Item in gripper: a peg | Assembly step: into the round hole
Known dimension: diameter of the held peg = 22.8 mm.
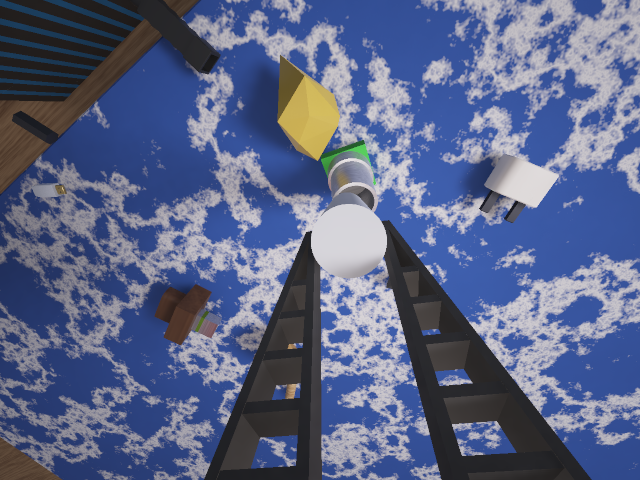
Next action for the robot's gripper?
Tilt the peg's back end 27° away from the camera, pivoting on its tip. Move the peg 5.9 mm right. Then guide it straight in.
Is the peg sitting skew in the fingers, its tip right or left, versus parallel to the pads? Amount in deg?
0°
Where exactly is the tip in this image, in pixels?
(346, 210)
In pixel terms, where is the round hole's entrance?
(354, 203)
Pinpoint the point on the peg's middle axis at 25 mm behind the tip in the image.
(347, 214)
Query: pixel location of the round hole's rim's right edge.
(374, 199)
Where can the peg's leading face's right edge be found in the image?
(364, 207)
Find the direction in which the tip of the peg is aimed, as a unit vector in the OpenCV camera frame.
[0.08, -0.19, 0.98]
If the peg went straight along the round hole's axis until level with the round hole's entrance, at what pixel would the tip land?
(346, 204)
